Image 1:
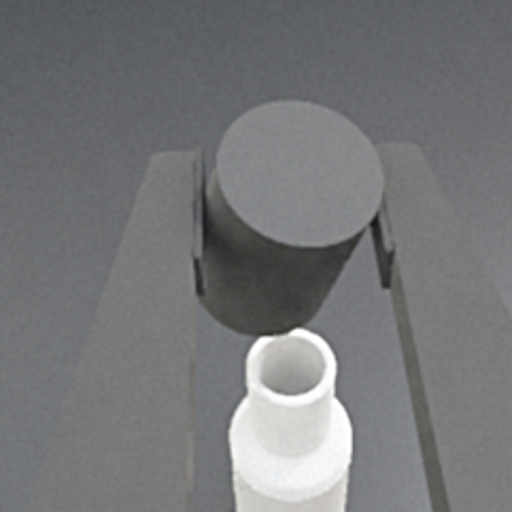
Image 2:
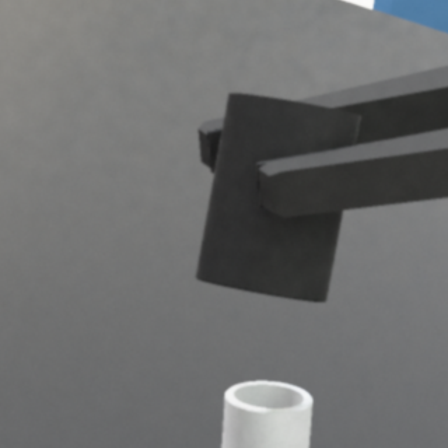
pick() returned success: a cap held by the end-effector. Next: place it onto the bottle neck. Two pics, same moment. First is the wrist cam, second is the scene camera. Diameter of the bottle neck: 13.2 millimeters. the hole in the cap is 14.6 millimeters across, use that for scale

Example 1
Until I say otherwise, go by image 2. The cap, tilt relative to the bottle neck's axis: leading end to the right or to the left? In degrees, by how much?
7° left
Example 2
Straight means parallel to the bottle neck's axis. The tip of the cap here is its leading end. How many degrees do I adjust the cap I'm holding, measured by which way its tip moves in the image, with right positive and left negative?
7°
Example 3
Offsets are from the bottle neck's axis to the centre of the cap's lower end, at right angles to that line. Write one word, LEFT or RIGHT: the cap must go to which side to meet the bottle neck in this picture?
RIGHT
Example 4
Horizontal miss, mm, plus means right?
-2.2 mm
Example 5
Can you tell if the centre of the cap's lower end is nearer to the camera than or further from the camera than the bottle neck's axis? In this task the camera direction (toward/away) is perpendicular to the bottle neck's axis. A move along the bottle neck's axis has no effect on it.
nearer
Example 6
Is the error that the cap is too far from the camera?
No
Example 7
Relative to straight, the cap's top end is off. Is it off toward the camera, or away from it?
away
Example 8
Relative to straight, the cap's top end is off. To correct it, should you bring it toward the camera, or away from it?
toward
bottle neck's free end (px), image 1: [290, 365]
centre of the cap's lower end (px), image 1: [259, 272]
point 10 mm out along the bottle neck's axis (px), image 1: [290, 328]
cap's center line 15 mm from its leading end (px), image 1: [280, 221]
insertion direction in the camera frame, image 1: [0.04, 0.66, 0.75]
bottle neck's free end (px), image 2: [268, 396]
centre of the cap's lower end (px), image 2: [260, 290]
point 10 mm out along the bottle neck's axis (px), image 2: [272, 333]
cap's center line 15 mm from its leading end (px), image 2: [279, 189]
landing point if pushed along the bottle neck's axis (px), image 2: [253, 407]
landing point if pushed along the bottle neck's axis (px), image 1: [262, 343]
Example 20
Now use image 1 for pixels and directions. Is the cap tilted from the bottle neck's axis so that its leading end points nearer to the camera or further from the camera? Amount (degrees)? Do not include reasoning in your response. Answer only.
11° further
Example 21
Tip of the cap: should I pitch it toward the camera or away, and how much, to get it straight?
Toward, 11°
